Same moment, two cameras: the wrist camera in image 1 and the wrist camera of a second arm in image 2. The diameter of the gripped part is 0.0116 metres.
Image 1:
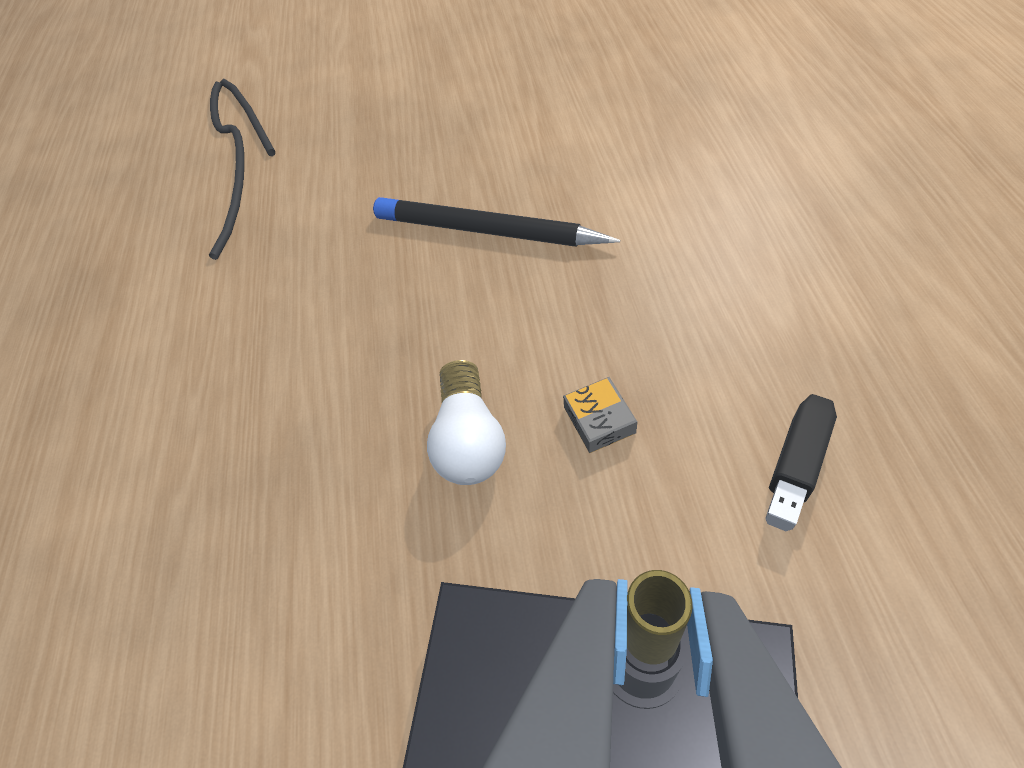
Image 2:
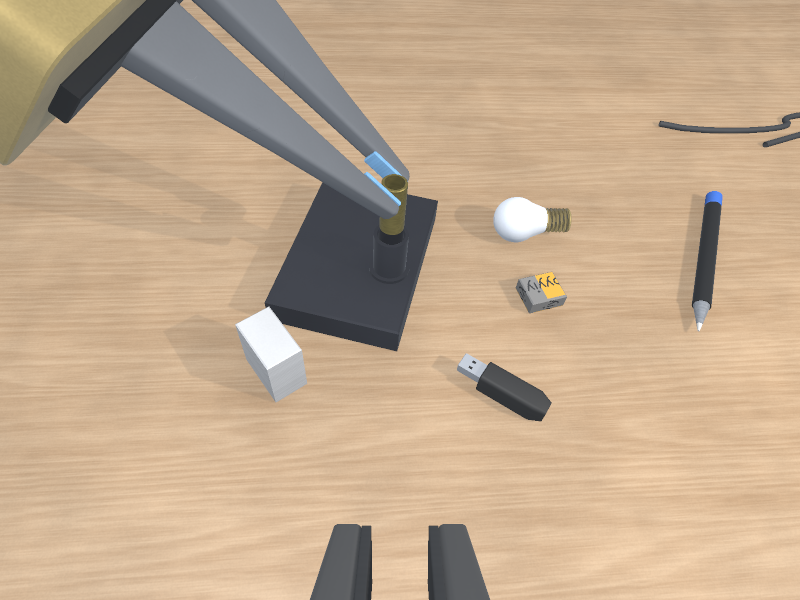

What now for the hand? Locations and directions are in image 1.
It's lined up and straight, so slide it straight in.
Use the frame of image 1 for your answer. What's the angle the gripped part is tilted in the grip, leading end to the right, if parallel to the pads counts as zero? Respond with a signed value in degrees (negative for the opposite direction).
+1
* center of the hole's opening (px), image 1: [649, 641]
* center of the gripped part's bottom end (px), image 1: [650, 635]
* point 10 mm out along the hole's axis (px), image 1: [652, 630]
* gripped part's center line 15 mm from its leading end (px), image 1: [655, 617]
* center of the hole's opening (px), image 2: [391, 234]
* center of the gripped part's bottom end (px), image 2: [391, 225]
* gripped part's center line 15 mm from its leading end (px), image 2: [393, 202]
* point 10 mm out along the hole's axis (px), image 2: [392, 219]
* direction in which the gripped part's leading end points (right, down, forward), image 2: [-0.06, 0.59, 0.80]
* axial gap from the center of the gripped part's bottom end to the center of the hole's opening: 5.8 mm
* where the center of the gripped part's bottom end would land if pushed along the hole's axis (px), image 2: [391, 234]
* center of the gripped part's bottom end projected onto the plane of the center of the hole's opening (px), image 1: [649, 641]
